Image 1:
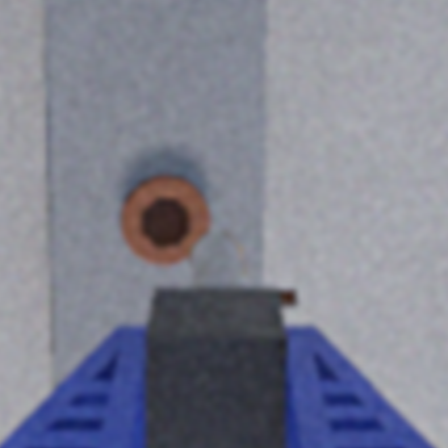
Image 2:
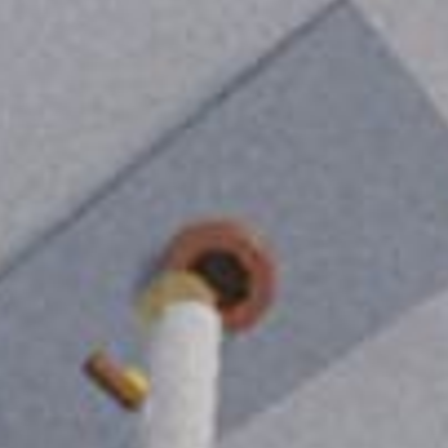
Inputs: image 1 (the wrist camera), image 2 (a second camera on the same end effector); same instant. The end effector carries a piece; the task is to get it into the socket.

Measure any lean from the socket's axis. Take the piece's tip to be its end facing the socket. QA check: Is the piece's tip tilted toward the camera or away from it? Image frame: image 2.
The tip is tilted 8° toward the camera.
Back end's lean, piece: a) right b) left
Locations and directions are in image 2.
a
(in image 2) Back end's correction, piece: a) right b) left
b
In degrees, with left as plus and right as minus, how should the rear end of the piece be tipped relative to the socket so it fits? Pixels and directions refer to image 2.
+8°
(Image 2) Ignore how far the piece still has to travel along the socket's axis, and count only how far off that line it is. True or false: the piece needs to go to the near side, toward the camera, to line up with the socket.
False
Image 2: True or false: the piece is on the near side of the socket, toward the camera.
True
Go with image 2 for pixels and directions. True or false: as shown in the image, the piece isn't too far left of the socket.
False
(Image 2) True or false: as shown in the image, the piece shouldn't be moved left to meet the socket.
True
